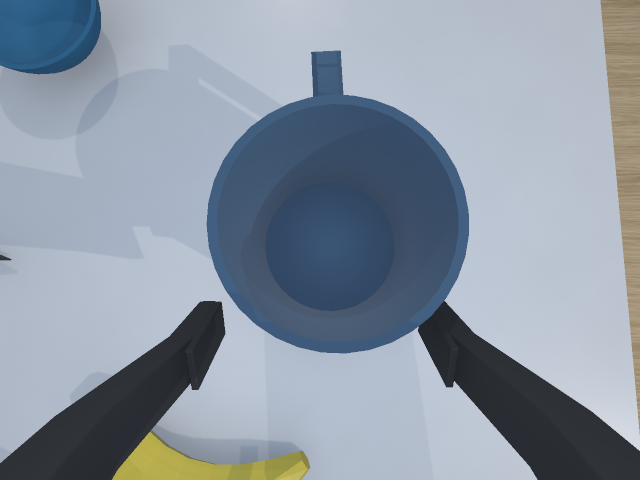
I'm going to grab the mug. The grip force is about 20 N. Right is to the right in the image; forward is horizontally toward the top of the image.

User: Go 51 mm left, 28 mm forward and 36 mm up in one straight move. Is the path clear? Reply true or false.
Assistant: false
